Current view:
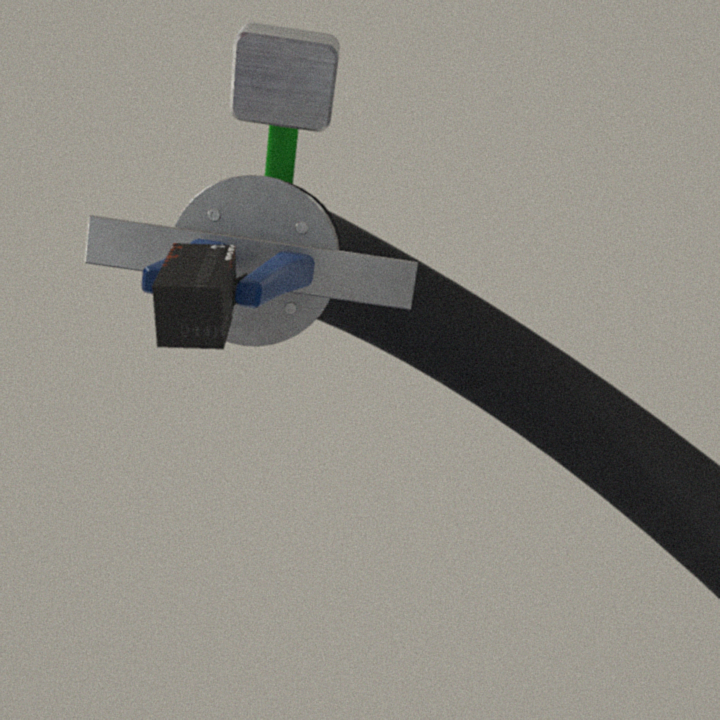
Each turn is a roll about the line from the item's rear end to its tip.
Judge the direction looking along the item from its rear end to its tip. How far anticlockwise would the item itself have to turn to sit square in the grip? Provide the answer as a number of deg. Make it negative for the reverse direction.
6
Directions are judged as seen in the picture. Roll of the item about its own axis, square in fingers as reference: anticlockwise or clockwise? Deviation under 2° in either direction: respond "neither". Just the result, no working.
anticlockwise
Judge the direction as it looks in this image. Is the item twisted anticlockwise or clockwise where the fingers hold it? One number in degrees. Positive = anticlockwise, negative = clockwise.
6
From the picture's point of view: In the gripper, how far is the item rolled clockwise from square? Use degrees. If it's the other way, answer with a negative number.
-6
